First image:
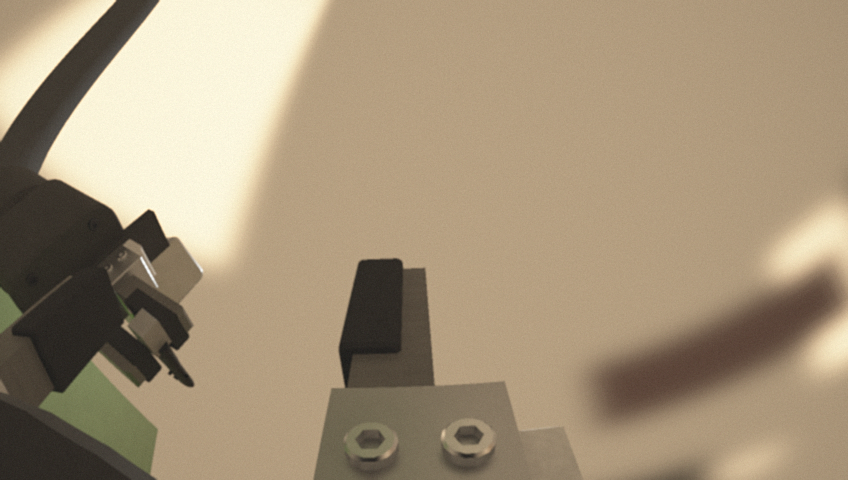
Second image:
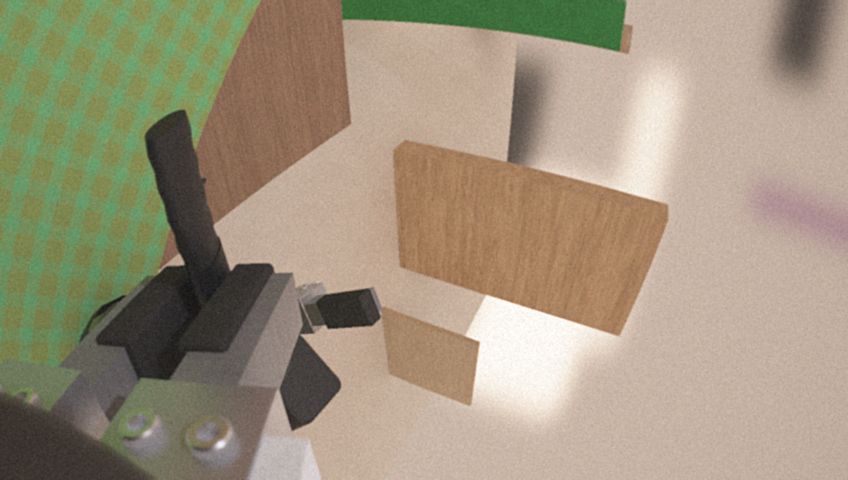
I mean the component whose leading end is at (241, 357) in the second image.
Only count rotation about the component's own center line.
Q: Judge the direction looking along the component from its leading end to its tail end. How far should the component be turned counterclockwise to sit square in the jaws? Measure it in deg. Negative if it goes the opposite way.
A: -1
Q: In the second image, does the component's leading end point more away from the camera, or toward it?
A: Away
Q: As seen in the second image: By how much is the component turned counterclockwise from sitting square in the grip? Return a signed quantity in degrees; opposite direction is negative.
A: -1
